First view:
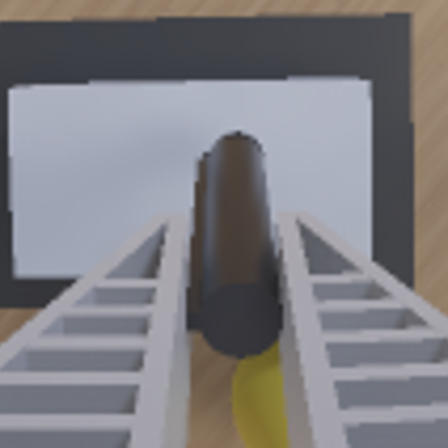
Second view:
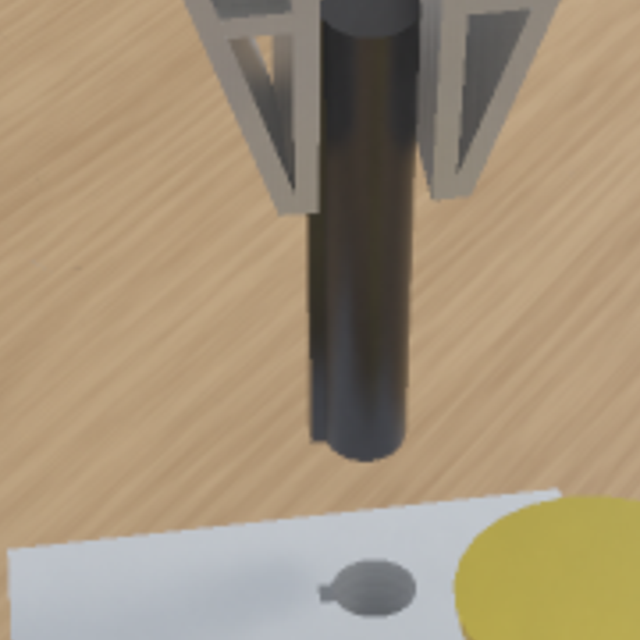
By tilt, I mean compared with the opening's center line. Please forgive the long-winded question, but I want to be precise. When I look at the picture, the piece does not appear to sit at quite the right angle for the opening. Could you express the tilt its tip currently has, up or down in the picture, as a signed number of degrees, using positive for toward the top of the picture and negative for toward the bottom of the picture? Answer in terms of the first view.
+11°
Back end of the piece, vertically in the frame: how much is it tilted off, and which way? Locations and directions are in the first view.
11°, down
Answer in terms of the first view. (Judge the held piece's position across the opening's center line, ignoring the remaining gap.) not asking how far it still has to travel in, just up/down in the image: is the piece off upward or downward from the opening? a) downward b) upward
b
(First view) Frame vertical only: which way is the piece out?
Toward the top
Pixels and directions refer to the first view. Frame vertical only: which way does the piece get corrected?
Toward the bottom
